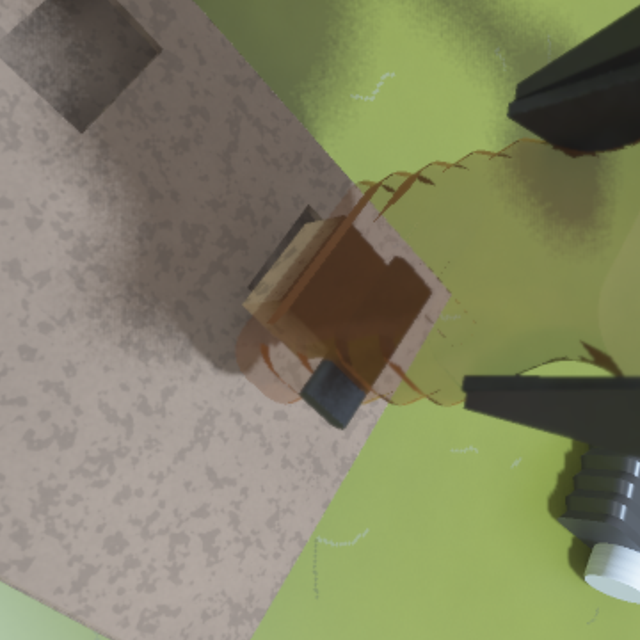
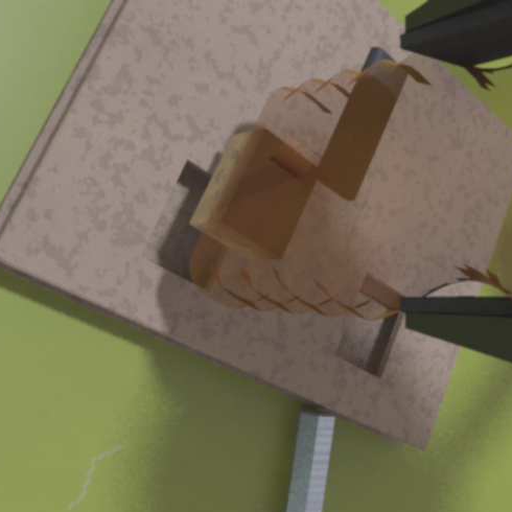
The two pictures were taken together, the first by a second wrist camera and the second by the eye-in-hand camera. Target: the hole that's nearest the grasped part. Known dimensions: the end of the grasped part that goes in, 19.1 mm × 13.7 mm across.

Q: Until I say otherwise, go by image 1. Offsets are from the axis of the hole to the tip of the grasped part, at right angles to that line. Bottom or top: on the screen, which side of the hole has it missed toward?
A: bottom
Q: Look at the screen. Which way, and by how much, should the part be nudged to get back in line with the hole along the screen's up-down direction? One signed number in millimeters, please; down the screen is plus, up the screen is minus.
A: -2.9 mm
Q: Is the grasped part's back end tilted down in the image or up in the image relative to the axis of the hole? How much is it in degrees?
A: 0.4° down
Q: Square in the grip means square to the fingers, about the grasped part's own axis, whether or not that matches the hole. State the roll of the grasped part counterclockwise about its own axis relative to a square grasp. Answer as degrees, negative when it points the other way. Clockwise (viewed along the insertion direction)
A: -26.8
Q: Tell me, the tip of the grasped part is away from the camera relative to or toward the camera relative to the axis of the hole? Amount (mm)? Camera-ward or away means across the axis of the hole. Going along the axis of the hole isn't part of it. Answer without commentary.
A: 6.8 mm toward
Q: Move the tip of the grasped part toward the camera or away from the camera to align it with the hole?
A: Away
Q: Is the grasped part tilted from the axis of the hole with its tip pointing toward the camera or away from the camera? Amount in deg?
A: 0.3° away
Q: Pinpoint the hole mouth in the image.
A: x=308, y=273
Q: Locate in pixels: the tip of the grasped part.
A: x=299, y=291
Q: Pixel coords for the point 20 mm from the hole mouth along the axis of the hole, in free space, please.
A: x=377, y=261
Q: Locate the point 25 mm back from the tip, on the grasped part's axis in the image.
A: x=391, y=278
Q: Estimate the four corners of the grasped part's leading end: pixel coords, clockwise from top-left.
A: x=302, y=227, x=350, y=280, x=295, y=356, x=242, y=304
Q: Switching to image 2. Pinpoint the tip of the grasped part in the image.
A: x=238, y=198
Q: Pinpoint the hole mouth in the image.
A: x=198, y=226
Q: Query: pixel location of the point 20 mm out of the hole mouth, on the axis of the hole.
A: x=254, y=223
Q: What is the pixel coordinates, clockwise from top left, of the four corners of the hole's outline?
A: x=187, y=159, x=250, y=198, x=209, y=291, x=140, y=256
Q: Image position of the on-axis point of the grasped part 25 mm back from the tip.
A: x=316, y=189
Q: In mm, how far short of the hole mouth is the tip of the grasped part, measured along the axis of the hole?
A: 6.1 mm
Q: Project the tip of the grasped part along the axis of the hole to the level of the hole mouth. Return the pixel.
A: x=221, y=199
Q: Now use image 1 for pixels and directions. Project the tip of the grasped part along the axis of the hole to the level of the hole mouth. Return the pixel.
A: x=279, y=294
